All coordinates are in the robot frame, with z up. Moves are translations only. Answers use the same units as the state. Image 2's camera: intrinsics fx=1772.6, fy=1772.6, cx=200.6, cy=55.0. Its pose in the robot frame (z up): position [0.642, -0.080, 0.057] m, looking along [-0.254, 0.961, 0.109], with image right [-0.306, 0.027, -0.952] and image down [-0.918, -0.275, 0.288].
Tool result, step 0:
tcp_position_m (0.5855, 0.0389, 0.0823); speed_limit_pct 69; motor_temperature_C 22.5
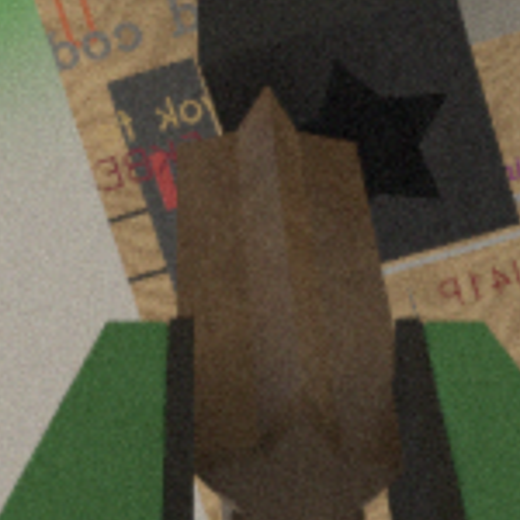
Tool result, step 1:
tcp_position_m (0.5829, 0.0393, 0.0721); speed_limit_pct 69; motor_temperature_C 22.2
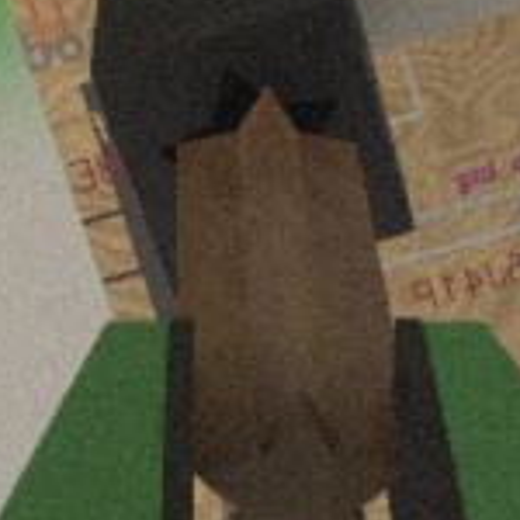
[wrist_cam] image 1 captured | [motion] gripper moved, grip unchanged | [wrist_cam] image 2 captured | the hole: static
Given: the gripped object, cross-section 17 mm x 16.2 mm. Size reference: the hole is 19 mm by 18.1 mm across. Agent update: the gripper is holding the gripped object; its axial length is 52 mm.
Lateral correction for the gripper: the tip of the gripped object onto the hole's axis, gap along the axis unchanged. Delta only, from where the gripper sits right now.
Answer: (0.0000, 0.0000, 0.0008)
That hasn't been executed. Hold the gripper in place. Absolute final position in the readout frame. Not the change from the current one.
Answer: (0.5829, 0.0393, 0.0721)
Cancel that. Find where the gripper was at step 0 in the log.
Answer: (0.5855, 0.0389, 0.0823)
